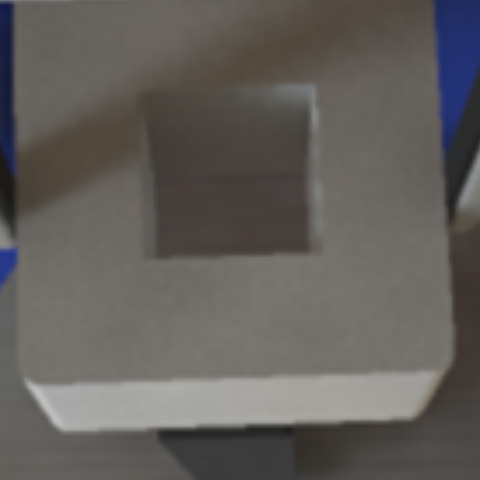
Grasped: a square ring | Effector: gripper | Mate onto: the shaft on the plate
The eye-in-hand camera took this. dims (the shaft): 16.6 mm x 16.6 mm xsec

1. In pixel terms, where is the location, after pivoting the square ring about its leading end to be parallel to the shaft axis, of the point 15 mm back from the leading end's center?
[222, 201]

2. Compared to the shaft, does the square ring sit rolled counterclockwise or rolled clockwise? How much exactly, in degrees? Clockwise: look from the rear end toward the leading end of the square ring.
Counterclockwise, 1 degree

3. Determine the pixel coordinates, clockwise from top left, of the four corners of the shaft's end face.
[168, 317], [276, 314], [277, 422], [170, 424]

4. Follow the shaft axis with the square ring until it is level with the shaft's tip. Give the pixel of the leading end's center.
[235, 258]

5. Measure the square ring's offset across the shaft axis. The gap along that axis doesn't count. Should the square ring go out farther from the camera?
No

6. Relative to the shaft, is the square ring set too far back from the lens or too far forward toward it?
Too far back from the lens, 12.8 mm.

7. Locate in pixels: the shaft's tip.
[223, 369]

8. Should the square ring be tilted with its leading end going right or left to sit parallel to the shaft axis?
Right

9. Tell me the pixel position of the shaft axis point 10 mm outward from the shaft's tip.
[216, 351]

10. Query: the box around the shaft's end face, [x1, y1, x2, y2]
[168, 314, 277, 424]

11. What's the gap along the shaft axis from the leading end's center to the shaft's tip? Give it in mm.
Can't tell exactly from nearly end-on: about 0 to 11 mm. A look from the side would help.

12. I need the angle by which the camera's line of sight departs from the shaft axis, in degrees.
13 degrees

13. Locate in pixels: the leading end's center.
[232, 246]

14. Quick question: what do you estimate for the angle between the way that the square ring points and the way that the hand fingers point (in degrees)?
0 degrees
